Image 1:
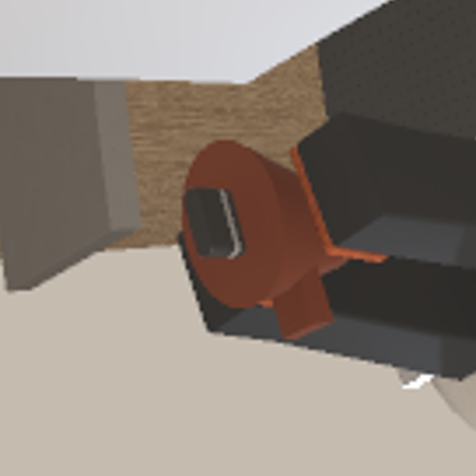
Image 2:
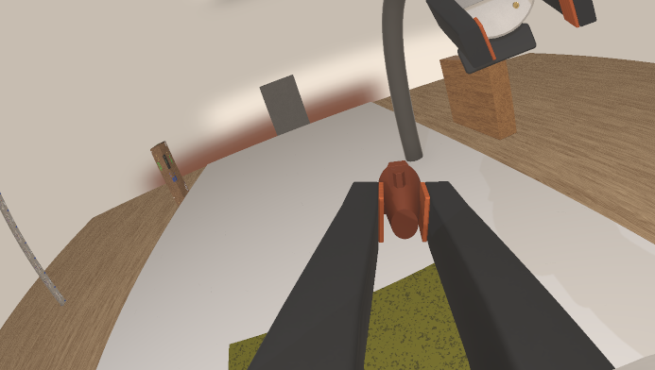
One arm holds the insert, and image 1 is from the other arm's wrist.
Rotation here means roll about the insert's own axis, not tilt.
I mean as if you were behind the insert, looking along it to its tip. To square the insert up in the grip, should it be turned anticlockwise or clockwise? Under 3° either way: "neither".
Clockwise
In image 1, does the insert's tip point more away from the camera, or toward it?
Toward
